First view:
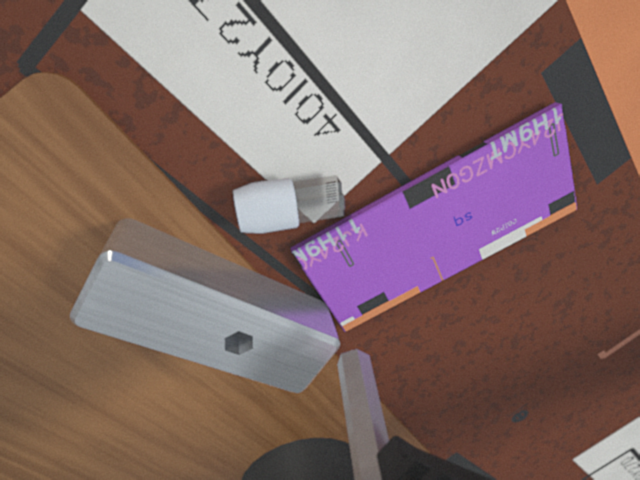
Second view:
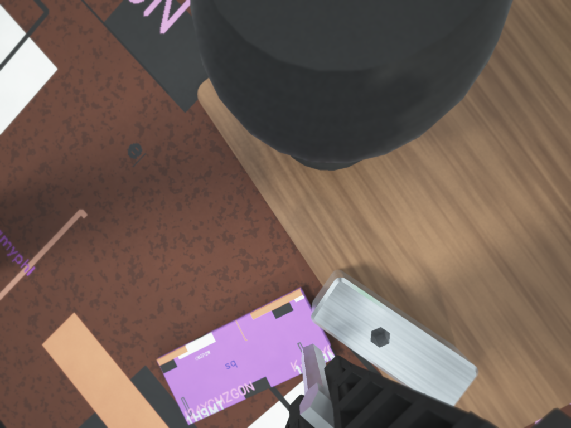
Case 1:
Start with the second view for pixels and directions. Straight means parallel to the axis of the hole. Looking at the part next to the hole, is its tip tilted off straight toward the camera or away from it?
Its tip is tilted off away from the camera.
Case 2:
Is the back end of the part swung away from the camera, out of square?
No
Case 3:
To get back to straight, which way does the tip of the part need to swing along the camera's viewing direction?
Toward the camera
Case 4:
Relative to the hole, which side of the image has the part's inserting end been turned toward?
Left
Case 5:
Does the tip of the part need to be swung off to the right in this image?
Yes.
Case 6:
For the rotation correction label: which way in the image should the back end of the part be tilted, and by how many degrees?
Left, 7.2°
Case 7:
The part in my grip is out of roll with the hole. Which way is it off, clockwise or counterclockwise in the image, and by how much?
Clockwise, by 5.2°.
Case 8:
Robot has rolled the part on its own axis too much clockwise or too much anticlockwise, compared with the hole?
clockwise
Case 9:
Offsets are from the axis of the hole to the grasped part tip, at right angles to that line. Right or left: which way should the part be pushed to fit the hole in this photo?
It should be pushed to the right.
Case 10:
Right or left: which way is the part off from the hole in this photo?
It's off to the left.
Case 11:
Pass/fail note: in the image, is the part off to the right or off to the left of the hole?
Off to the left
